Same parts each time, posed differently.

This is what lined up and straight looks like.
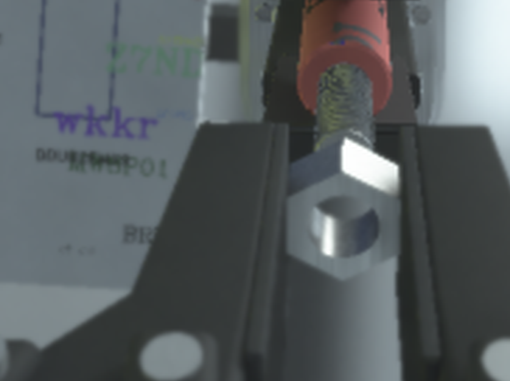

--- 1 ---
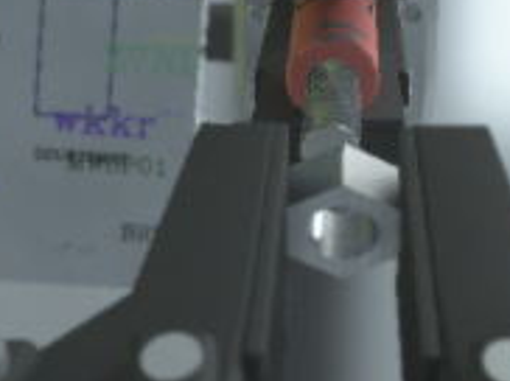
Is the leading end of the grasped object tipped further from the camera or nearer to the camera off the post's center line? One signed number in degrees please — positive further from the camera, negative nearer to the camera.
-10
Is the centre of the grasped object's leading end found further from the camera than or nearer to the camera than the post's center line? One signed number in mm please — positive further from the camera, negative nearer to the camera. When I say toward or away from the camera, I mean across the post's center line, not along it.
-1.2
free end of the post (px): (330, 152)

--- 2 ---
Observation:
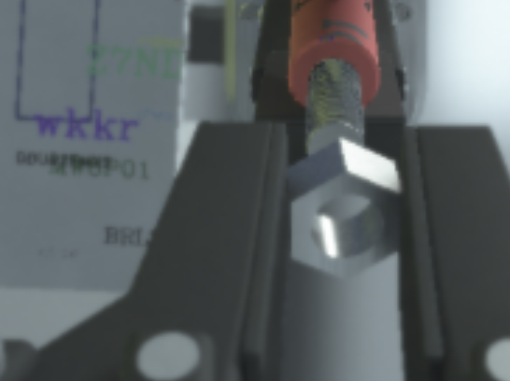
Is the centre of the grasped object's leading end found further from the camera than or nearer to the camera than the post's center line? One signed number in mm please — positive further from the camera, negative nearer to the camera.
-1.5
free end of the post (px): (335, 148)

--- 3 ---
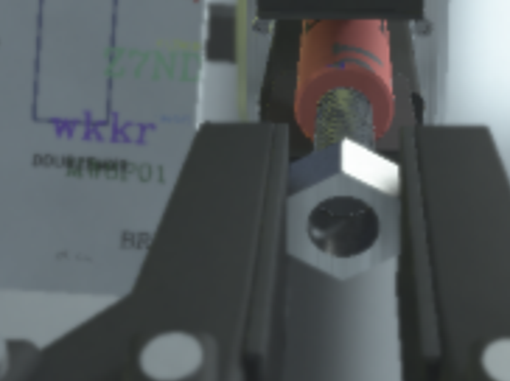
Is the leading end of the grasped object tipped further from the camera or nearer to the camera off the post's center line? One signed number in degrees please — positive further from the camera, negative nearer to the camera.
0
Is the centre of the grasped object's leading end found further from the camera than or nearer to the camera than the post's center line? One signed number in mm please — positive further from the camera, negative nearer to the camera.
-0.1
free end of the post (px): (343, 190)

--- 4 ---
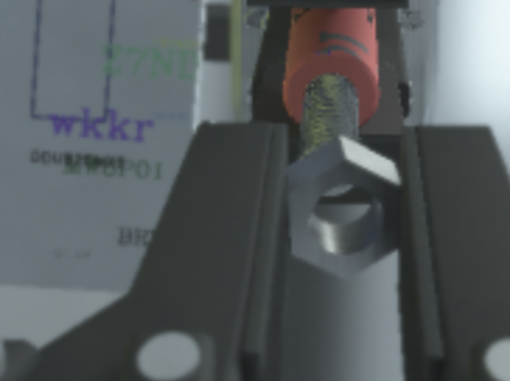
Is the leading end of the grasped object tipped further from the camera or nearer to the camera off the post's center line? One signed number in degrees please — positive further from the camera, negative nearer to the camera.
9
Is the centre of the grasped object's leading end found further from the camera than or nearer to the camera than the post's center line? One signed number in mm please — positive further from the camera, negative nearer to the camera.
0.0
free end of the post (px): (328, 171)

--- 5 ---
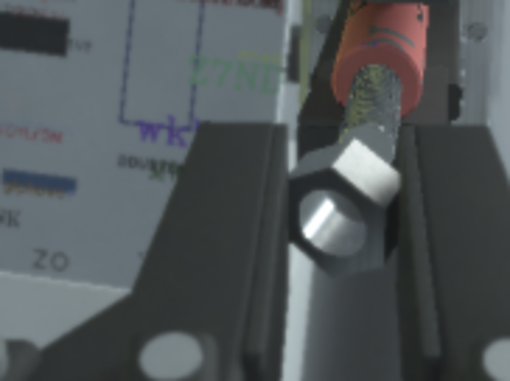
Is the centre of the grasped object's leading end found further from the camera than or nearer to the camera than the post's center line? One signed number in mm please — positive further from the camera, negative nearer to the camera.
-2.3
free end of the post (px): (366, 150)

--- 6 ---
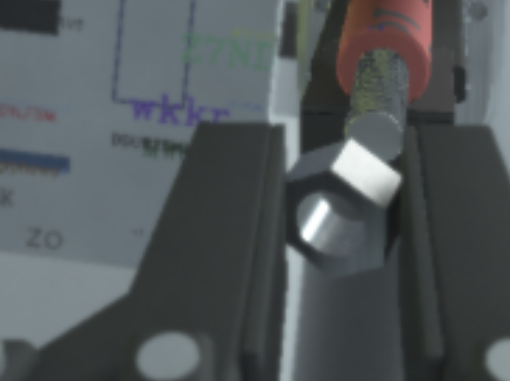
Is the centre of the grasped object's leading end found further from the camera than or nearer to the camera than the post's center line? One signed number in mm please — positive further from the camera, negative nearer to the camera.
1.9
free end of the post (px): (373, 139)

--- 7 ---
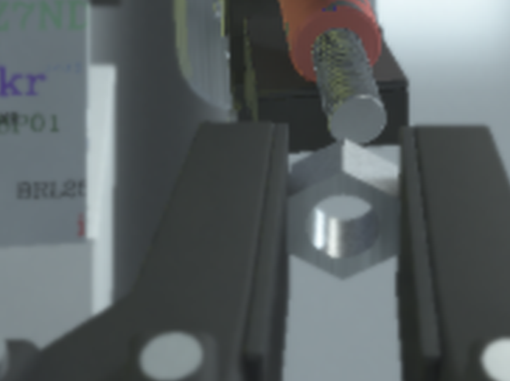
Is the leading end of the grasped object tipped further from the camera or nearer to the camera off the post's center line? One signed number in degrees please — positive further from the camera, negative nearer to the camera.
6
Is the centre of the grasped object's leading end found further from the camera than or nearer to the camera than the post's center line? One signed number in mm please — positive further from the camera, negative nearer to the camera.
0.5
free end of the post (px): (357, 122)
